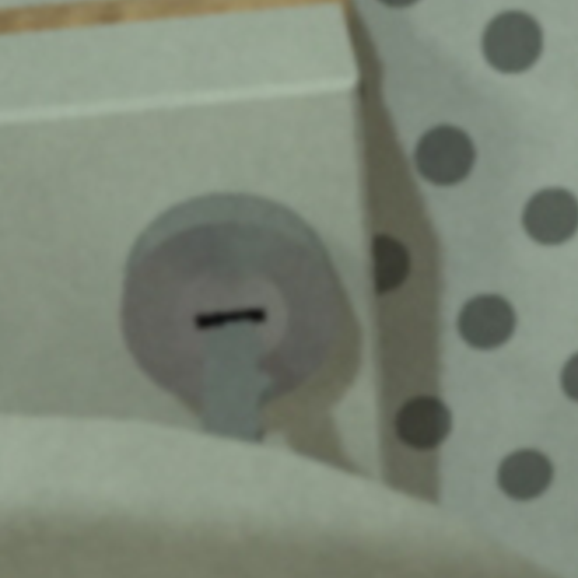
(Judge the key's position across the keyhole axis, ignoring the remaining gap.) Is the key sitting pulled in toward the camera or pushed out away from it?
Pulled in toward the camera, 3 mm.
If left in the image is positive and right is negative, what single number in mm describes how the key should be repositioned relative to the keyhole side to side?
+1 mm
